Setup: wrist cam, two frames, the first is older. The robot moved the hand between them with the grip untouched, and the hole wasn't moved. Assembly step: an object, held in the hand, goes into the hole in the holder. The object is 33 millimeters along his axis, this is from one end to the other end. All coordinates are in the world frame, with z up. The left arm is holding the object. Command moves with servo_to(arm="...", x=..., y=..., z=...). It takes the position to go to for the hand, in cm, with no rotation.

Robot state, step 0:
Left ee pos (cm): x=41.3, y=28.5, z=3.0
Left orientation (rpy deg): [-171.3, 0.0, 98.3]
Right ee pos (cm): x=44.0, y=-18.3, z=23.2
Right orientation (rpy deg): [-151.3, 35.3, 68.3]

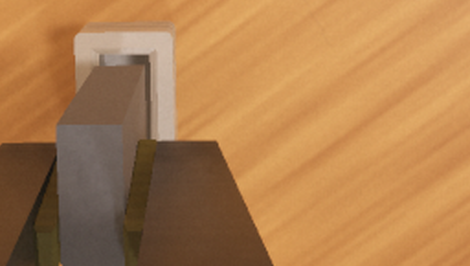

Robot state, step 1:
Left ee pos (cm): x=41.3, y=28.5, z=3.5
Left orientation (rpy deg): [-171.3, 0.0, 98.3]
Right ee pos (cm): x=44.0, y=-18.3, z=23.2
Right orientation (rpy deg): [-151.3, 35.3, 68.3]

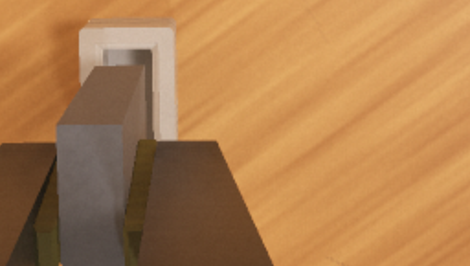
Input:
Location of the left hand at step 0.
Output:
x=41.3, y=28.5, z=3.0
